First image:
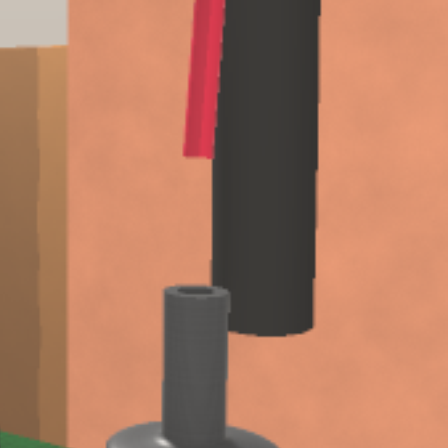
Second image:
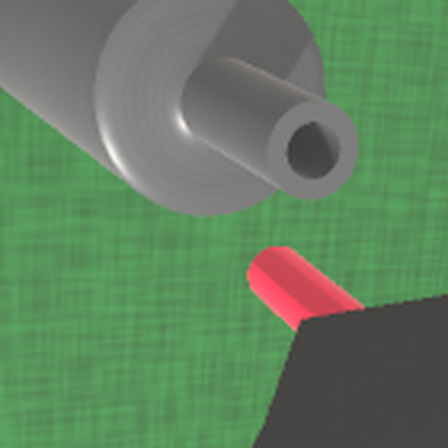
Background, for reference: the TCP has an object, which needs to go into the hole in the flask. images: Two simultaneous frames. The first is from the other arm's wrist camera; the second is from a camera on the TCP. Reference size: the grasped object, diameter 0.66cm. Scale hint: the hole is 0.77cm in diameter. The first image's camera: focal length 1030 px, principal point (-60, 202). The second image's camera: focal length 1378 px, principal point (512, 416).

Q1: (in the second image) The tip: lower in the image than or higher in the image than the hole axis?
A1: lower
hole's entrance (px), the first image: (195, 290)
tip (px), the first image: (197, 157)
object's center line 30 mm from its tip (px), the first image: (208, 21)
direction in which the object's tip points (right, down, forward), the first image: [-0.06, 1.00, 0.06]
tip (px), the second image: (276, 273)
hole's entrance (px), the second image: (313, 150)
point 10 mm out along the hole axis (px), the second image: (348, 169)
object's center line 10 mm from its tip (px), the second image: (307, 300)
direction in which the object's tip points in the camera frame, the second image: [-0.47, -0.37, 0.81]
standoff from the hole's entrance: 26.4 mm
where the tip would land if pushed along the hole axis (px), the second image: (191, 211)
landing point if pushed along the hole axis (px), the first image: (195, 274)

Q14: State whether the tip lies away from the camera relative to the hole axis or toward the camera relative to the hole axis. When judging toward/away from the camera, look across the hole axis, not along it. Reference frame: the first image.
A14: away

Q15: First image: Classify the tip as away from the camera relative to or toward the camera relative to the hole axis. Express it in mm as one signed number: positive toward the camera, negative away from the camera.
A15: -18.3
